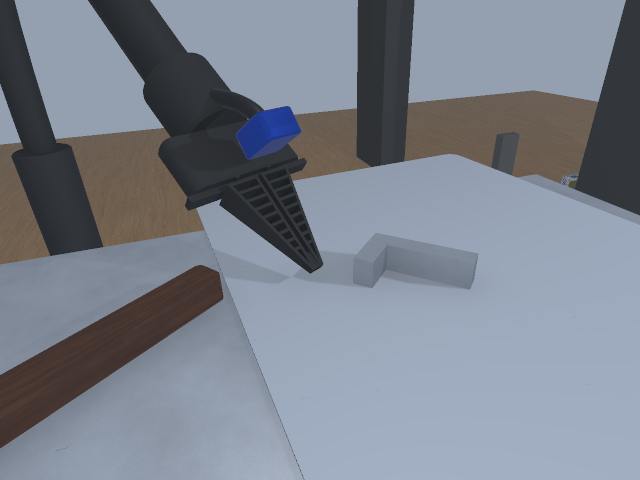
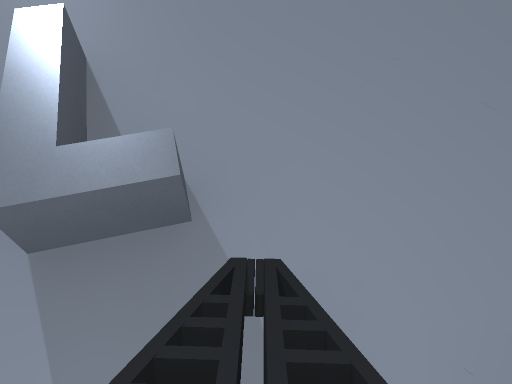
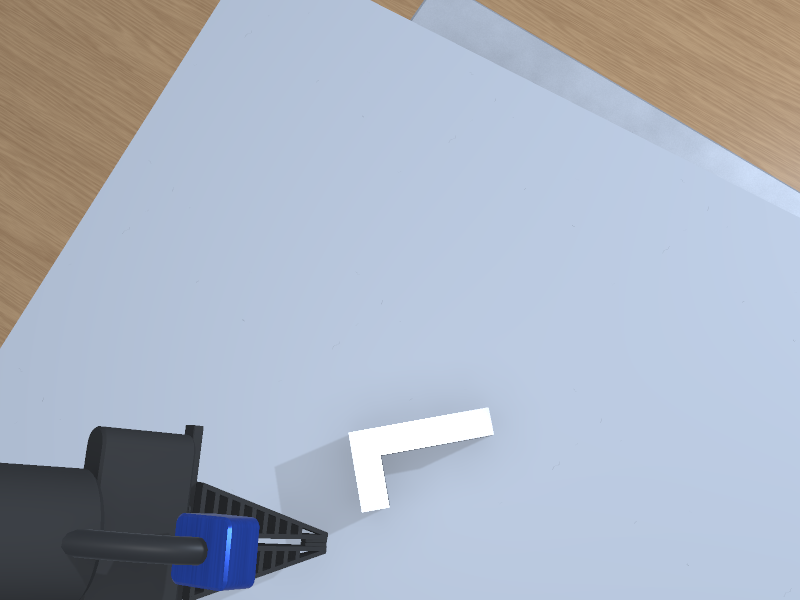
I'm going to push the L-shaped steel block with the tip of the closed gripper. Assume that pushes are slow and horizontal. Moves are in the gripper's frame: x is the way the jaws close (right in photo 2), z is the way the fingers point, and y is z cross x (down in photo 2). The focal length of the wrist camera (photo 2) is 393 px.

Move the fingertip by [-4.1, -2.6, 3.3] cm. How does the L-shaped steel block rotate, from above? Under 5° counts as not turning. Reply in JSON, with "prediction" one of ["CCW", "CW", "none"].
{"prediction": "CCW"}

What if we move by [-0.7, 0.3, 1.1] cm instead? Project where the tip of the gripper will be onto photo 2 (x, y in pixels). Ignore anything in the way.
[232, 258]

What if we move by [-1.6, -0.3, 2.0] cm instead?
[204, 226]
